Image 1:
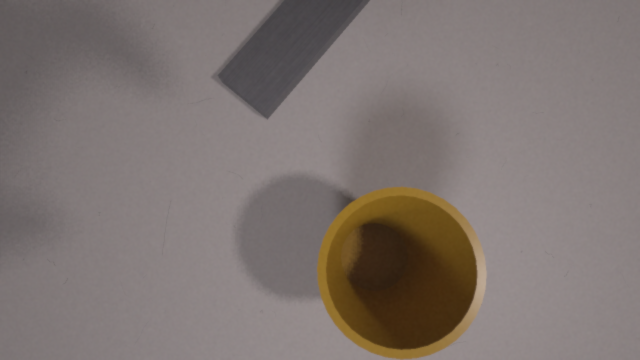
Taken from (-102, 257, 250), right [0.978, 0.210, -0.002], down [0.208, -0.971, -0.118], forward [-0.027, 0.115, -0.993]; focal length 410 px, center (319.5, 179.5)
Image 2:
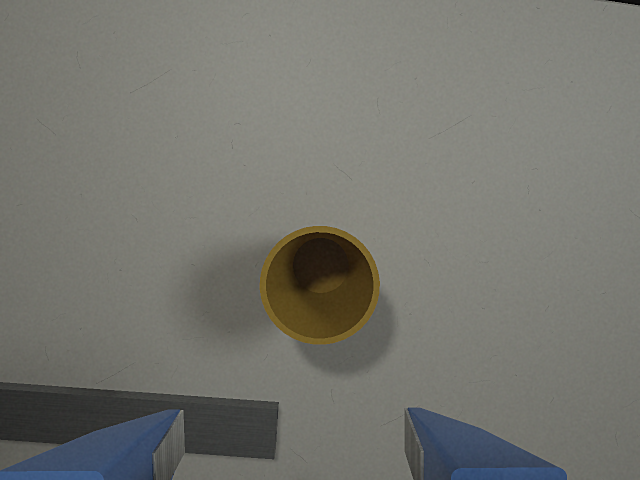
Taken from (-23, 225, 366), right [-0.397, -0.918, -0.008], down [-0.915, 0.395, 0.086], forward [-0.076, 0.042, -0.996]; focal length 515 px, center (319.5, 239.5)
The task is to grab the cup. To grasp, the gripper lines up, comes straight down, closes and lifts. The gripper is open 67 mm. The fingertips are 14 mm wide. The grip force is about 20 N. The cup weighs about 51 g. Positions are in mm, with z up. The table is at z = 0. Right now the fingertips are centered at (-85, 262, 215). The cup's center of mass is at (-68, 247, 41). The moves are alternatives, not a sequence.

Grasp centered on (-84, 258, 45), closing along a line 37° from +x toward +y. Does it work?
No.

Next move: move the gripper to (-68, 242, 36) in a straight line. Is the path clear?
No.

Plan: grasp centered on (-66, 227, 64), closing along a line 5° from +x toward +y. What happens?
It's held firmly, and lifts cleanly.

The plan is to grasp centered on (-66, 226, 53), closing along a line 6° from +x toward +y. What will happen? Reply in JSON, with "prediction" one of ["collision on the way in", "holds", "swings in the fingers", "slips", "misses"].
{"prediction": "holds"}

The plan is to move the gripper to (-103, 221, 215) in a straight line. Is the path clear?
Yes
